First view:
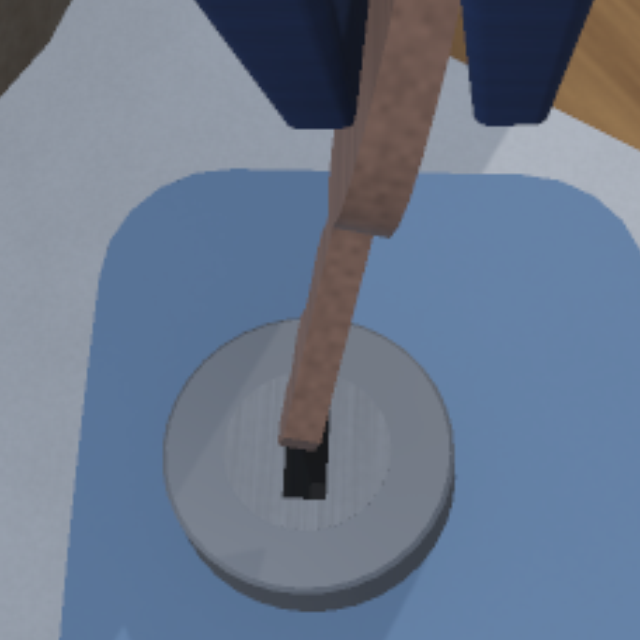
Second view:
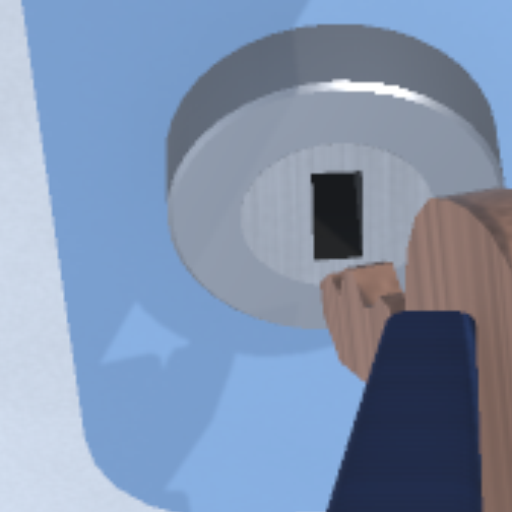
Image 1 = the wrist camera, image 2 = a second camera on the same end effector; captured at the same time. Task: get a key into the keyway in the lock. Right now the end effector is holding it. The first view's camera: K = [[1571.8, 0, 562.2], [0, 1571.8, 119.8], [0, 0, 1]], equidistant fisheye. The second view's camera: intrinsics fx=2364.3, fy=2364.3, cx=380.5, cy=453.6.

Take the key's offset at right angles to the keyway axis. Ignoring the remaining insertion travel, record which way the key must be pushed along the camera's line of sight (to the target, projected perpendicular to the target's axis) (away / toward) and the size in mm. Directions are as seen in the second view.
Toward, 1.3 mm

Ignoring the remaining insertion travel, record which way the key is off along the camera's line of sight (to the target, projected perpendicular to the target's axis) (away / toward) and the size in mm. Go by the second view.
Away, 1.3 mm

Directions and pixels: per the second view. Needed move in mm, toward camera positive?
1.3 mm

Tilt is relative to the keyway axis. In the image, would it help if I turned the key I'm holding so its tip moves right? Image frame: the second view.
Yes

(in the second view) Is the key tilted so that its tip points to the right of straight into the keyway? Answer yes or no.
no

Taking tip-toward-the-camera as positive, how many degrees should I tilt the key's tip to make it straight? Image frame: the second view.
32 degrees

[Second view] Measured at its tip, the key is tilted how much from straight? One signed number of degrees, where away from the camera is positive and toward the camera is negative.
+32°
